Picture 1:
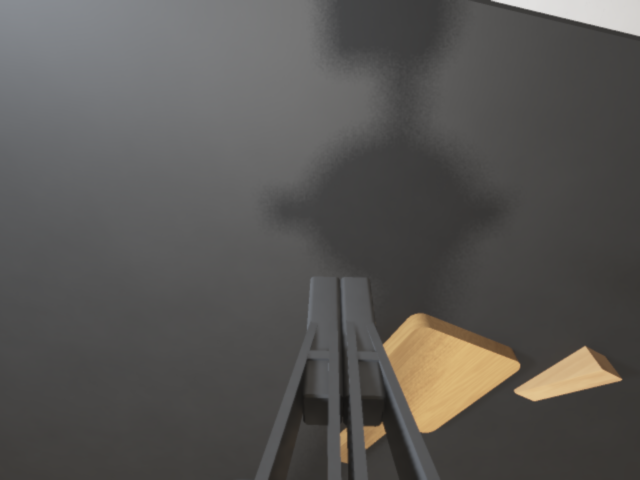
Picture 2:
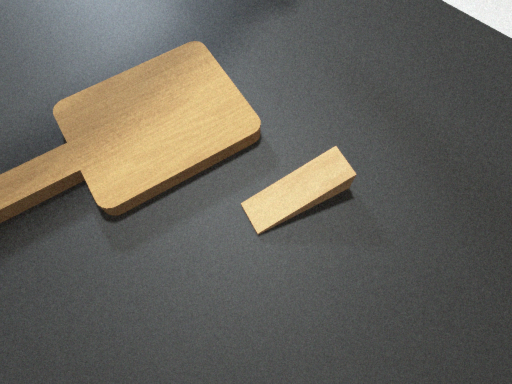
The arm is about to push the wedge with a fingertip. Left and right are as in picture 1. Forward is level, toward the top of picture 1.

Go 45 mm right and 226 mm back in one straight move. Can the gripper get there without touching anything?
Yes.
